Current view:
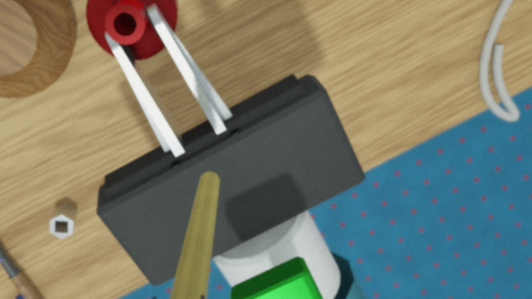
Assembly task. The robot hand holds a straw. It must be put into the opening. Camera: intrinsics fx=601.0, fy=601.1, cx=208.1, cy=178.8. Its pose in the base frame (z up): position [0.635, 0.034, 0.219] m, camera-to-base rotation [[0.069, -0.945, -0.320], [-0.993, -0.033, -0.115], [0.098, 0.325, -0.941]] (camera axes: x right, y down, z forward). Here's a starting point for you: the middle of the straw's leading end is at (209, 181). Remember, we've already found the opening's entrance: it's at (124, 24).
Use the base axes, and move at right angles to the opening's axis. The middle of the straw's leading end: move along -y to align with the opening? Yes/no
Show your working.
Move right ≈ -34.9 mm, along [0.07, -1.00, 0.05]
Move toward the bottom of the picture ≈ -62.7 mm, along [-1.00, -0.07, -0.03]
y: -34.9 × -1.0 + -62.7 × -0.07 = 39.3 mm
Answer: no

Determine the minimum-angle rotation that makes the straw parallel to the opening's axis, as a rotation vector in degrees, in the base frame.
[6, -7, 1]

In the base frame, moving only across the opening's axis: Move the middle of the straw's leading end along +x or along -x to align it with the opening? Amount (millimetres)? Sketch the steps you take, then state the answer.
Move right ≈ -34.9 mm, along [0.07, -1.00, 0.05]
Move toward the bottom of the picture ≈ -62.7 mm, along [-1.00, -0.07, -0.03]
x: -34.9 × 0.07 + -62.7 × -1.0 = 60.3 mm
Answer: +x, 60.3 mm

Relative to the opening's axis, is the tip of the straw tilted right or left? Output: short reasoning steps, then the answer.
Tip at (209, 181)
50 mm back along its center line: (203, 216)
If it were straight, that would be at (216, 233)
The difference has a component of 12.9 px left
At about 2.88 px/mm, that's 12.9 / 2.88 = 4.5 mm
Its rear end leans asin(4.5 / 50) = 5° that way, so its tip points right
Answer: right

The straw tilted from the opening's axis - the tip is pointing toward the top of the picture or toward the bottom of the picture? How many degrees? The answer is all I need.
down, 7°

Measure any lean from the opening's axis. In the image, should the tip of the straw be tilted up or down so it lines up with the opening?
up

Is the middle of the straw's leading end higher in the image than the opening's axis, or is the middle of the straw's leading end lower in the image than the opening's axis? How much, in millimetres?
lower, 62.7 mm

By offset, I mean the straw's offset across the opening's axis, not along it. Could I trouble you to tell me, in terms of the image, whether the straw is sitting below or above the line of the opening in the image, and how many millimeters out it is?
Below, 62.7 mm
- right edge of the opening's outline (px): (136, 24)
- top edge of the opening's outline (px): (124, 12)
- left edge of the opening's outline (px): (113, 24)
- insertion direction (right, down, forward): [-0.04, -0.36, 0.93]
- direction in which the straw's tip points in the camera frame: [0.05, -0.24, 0.97]

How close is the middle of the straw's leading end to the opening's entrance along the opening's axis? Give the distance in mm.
Can't tell exactly when looking along the axis: about 19 to 47 mm. A look from the side would help.
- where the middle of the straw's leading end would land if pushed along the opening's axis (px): (207, 162)
